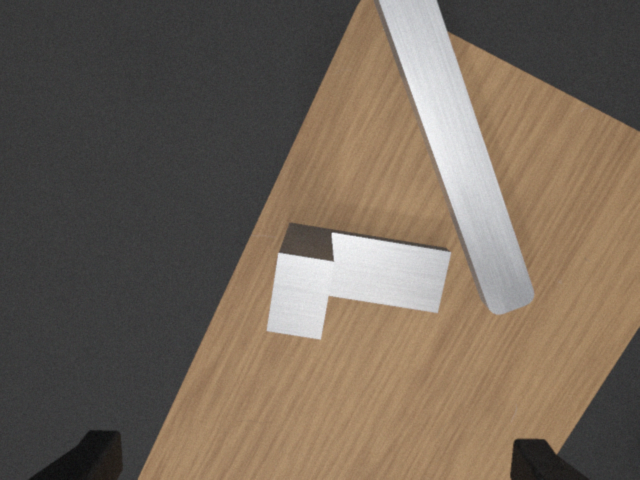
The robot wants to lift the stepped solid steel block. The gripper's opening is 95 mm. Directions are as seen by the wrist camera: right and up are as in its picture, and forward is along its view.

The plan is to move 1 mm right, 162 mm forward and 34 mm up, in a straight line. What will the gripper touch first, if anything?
The stepped solid steel block
